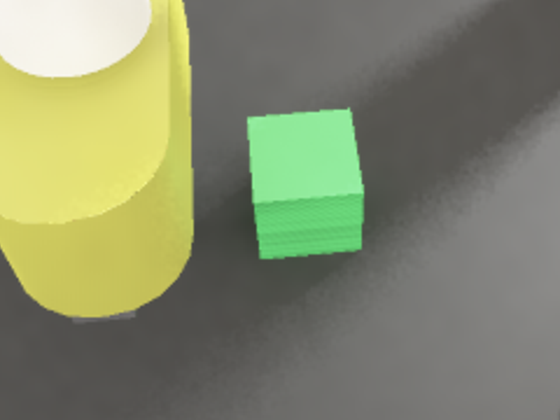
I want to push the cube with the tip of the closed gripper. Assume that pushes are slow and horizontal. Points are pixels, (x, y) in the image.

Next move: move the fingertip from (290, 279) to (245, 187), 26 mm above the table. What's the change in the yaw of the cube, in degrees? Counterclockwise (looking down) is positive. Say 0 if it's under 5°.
-46
